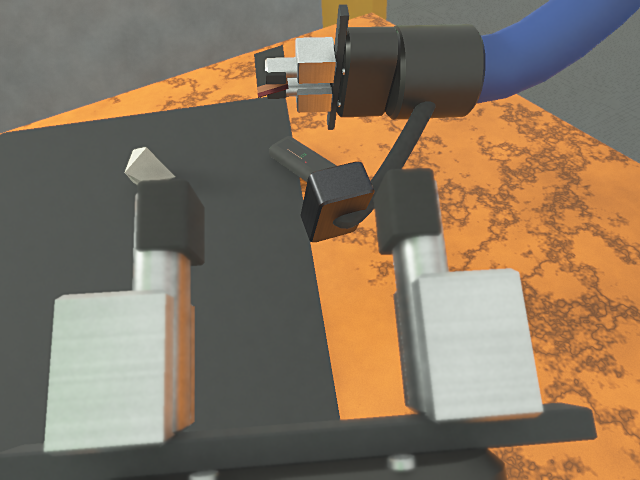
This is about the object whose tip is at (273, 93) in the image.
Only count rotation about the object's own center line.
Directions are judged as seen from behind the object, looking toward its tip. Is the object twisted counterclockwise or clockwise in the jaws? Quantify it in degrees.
18° clockwise
